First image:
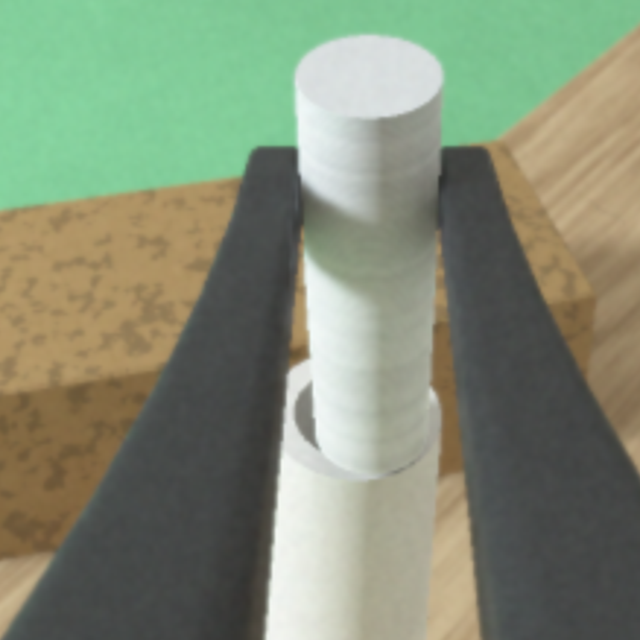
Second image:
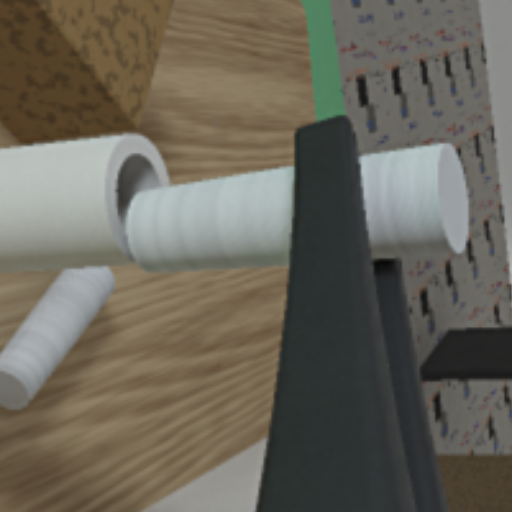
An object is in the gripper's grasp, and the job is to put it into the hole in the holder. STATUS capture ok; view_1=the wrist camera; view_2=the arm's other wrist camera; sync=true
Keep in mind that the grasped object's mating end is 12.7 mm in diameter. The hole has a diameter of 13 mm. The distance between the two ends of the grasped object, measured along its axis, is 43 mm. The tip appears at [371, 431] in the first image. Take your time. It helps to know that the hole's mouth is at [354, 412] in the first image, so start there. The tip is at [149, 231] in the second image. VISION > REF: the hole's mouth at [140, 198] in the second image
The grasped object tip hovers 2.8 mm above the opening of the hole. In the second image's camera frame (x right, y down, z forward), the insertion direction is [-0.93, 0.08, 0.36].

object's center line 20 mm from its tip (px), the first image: [370, 275]
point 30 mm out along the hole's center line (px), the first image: [364, 180]
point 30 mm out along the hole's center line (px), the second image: [340, 181]
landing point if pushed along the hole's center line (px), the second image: [132, 233]
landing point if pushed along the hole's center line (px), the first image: [370, 451]

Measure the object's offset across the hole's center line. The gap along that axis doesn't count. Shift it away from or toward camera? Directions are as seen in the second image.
Away

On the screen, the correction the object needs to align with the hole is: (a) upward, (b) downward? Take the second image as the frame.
(a) upward

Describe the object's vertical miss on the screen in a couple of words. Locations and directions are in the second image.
Too far down

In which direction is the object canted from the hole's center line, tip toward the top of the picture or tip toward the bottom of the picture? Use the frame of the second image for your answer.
down

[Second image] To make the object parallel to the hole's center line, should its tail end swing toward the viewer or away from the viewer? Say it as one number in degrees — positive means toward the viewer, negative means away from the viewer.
-2

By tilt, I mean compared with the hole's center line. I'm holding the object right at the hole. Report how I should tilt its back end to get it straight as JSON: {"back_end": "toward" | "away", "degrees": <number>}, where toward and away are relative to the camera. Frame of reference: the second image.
{"back_end": "away", "degrees": 2}
